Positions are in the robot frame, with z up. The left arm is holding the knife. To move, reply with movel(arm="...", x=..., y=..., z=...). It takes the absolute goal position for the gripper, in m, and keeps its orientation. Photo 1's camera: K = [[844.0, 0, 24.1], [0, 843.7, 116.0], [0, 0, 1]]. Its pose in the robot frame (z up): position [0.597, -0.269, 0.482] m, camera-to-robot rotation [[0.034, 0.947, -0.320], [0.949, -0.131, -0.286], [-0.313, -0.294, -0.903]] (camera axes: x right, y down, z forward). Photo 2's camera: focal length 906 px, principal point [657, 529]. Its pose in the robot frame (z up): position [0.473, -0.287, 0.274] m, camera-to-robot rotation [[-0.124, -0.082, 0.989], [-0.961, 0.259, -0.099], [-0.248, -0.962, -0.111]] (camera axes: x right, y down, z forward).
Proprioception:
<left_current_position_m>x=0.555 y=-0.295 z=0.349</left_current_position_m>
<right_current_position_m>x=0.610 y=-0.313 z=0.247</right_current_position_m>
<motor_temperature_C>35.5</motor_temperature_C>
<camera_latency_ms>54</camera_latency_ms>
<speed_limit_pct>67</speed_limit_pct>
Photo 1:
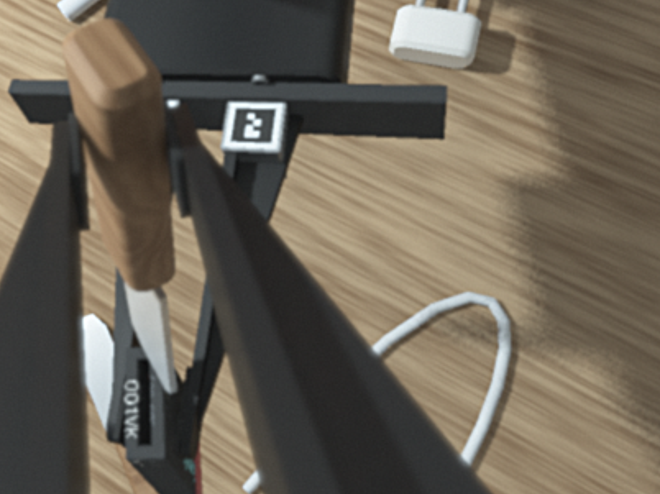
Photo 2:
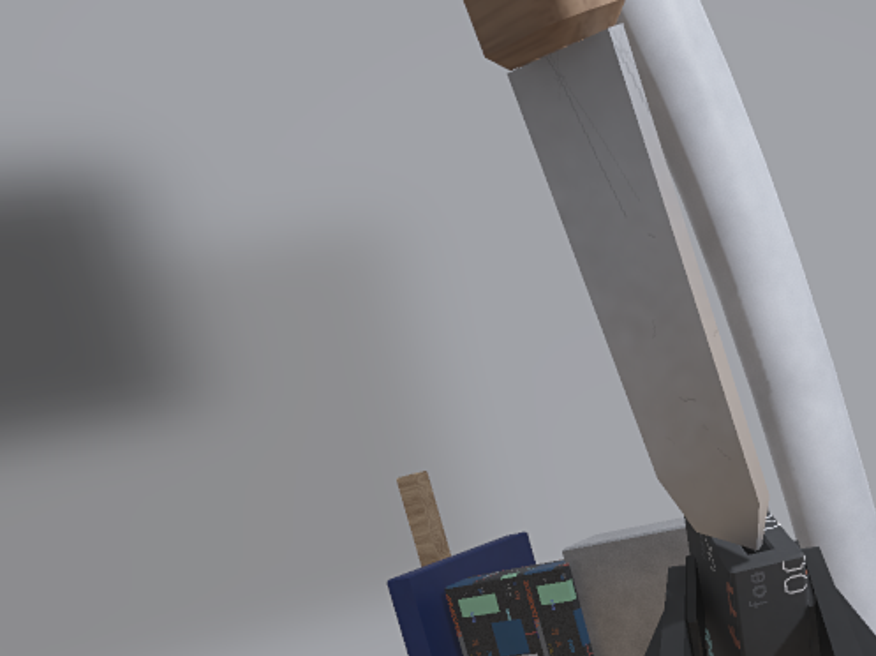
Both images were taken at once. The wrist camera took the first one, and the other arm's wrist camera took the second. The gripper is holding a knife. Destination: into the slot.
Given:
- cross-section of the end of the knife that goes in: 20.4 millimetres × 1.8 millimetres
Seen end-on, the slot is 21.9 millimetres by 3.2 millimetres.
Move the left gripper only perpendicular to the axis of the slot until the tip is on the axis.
movel(arm="left", x=0.563, y=-0.298, z=0.351)
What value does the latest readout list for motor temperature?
35.5 C
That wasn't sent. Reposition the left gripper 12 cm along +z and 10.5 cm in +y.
movel(arm="left", x=0.555, y=-0.190, z=0.469)
